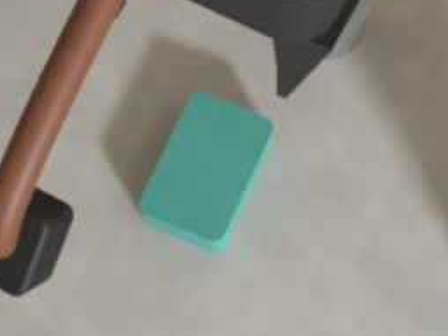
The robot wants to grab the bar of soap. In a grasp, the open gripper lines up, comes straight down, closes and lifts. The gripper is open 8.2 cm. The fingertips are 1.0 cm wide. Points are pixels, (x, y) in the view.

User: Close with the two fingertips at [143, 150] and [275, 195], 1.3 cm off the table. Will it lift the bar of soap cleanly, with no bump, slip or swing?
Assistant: Yes
